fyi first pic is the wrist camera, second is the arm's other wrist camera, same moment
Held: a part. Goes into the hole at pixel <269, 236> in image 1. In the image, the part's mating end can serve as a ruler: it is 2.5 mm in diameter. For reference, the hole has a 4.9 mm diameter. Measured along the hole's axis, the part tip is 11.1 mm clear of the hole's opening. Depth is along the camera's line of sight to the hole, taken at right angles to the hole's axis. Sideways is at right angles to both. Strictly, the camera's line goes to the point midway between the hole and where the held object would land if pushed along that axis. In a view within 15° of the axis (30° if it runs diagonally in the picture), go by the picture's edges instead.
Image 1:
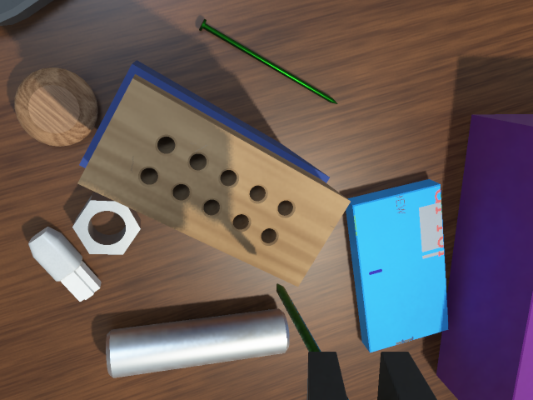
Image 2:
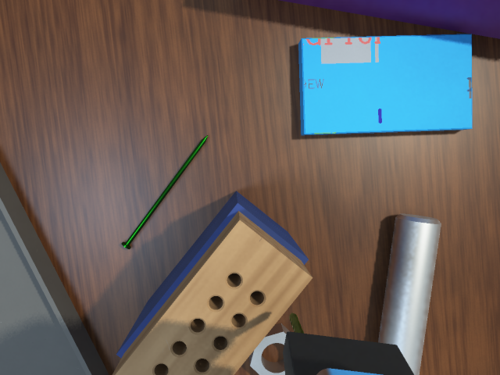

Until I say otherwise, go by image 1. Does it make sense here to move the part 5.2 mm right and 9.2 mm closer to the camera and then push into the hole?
Yes. It's already straight, so go ahead.
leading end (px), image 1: [277, 283]
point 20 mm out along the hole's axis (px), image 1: [286, 262]
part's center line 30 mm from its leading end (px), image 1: [308, 339]
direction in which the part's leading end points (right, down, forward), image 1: [-0.22, -0.28, 0.93]
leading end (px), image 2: [291, 313]
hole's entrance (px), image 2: [257, 298]
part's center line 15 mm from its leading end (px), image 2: [298, 330]
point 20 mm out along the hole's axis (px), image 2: [260, 318]
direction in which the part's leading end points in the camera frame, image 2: [-0.04, -0.06, 1.00]
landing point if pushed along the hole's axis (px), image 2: [287, 302]
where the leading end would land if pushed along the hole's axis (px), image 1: [268, 268]
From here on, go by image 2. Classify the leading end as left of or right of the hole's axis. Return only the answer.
right
